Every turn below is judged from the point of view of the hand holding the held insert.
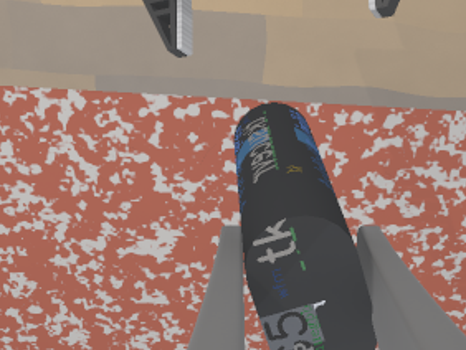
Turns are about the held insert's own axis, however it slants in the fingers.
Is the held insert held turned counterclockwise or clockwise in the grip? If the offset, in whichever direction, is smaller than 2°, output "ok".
counterclockwise

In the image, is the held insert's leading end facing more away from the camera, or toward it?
away

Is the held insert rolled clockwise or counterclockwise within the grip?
counterclockwise
